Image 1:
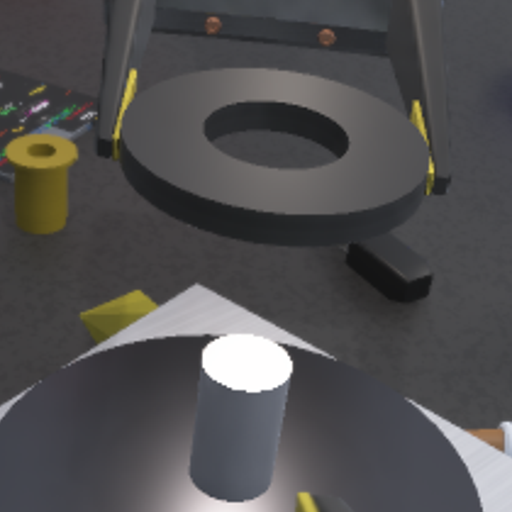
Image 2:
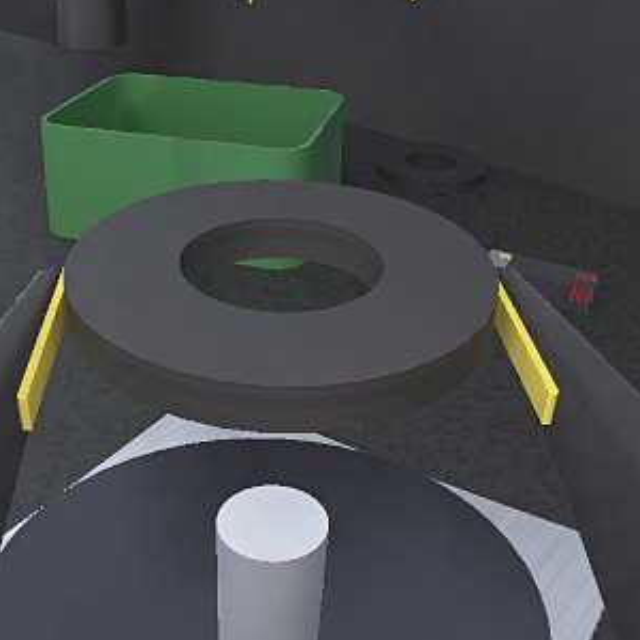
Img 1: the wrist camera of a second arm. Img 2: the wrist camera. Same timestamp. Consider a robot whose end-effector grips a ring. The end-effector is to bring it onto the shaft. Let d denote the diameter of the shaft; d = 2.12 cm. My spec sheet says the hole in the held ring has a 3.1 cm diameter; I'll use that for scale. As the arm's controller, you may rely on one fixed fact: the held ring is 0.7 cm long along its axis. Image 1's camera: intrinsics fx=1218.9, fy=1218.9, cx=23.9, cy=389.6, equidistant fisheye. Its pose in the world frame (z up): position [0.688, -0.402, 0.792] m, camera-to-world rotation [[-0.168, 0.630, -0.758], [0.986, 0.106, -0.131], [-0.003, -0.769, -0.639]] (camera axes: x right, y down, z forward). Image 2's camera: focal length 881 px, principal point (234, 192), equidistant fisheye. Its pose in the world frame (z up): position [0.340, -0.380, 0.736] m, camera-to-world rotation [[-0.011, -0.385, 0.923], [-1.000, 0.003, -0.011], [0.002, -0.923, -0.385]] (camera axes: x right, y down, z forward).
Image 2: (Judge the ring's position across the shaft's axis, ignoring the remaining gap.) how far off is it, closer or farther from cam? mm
closer, 4.0 mm
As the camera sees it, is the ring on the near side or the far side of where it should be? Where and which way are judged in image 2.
the near side
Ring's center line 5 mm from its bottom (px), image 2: (281, 274)
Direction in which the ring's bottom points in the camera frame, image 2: [-0.01, 0.92, 0.39]
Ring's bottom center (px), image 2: (280, 303)
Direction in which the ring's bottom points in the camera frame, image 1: [0.01, 0.77, 0.64]
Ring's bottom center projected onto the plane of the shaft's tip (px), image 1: (248, 351)
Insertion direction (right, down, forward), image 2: [0.00, 0.92, 0.38]
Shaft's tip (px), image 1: (246, 361)
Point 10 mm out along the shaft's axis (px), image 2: (274, 483)
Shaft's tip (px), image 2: (272, 521)
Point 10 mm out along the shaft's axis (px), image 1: (251, 327)
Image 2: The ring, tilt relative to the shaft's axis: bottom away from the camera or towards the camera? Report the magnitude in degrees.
0°
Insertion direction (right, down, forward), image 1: [0.00, 0.77, 0.64]
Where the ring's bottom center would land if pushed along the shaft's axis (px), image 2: (272, 536)
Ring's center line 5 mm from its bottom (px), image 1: (275, 143)
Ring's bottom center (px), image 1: (272, 164)
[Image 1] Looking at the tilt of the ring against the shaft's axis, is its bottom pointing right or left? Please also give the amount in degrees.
0°
